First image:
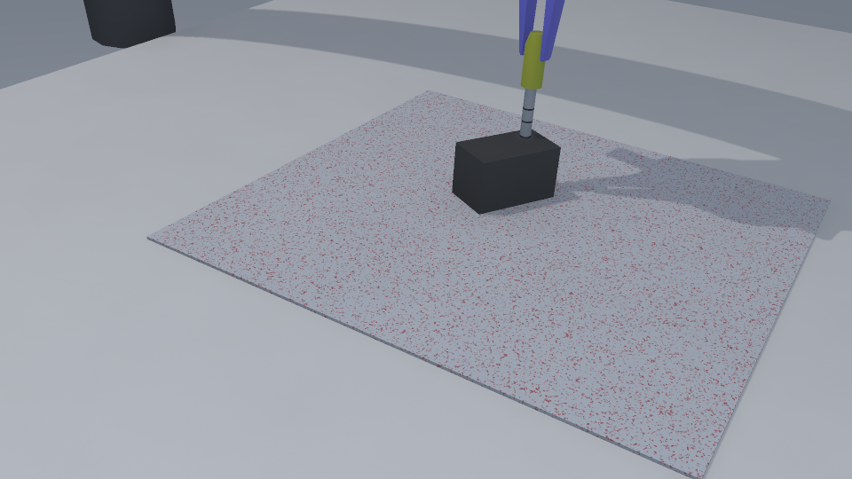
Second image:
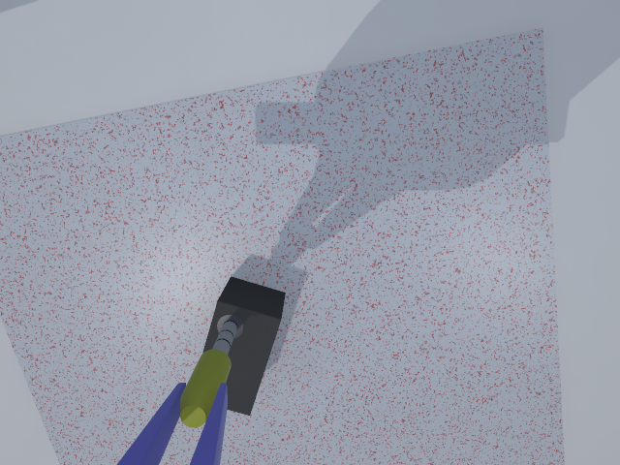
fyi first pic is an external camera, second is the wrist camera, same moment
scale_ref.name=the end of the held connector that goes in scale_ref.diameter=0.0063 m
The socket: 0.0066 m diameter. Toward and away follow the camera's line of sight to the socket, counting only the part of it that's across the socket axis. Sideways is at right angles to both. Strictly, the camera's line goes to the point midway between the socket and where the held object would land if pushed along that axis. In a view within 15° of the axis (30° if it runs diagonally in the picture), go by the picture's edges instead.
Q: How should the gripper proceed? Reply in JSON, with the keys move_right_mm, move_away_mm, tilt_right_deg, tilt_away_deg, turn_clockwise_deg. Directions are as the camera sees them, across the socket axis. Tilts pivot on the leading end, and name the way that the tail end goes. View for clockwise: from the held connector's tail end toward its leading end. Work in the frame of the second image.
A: {"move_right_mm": 0.0, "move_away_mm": 0.0, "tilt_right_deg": 0, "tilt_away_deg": 0, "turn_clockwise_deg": 0}
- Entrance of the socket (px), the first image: [525, 136]
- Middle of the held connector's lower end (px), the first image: [525, 135]
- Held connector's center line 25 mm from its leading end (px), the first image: [530, 94]
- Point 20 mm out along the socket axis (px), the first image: [529, 103]
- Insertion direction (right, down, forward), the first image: [-0.05, 0.86, 0.51]
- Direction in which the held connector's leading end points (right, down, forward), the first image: [-0.05, 0.86, 0.51]
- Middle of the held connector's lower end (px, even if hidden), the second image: [230, 327]
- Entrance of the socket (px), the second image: [230, 326]
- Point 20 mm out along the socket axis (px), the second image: [220, 349]
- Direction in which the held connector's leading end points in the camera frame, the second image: [0.00, -0.25, 0.97]
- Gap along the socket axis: 0.2 mm
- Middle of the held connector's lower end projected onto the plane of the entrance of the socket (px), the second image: [230, 326]
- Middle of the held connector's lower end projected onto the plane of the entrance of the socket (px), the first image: [525, 136]
